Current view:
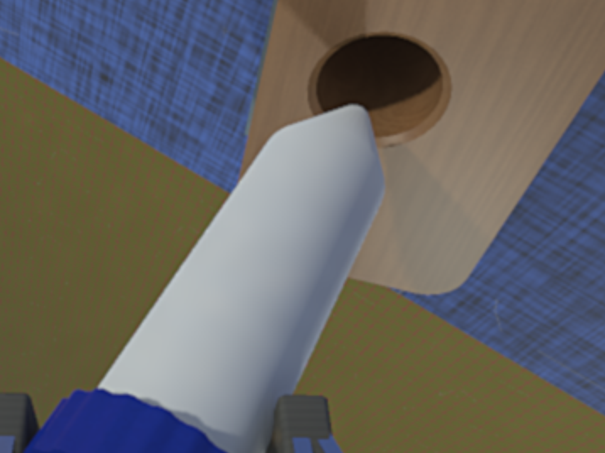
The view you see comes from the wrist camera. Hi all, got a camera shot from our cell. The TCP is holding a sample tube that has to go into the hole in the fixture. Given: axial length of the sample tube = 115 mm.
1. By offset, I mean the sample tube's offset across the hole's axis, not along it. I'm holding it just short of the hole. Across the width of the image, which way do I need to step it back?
To the right.
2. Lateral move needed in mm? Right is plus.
4.8 mm
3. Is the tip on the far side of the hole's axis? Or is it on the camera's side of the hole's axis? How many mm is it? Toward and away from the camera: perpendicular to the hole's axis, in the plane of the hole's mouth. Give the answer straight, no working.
0.7 mm to the camera's side
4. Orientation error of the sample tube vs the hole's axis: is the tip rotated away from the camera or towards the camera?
away
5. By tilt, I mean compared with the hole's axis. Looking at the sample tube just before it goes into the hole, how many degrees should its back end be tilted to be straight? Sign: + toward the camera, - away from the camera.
-5°
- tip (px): (354, 118)
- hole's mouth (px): (377, 93)
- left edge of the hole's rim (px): (315, 91)
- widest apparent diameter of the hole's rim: 128 px
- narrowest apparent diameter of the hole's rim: 102 px
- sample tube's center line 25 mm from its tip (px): (321, 176)
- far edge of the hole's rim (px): (371, 142)
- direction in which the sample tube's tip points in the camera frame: [0.46, -0.64, 0.61]
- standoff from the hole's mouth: 11.1 mm
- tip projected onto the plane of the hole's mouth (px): (357, 91)
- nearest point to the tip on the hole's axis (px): (375, 121)
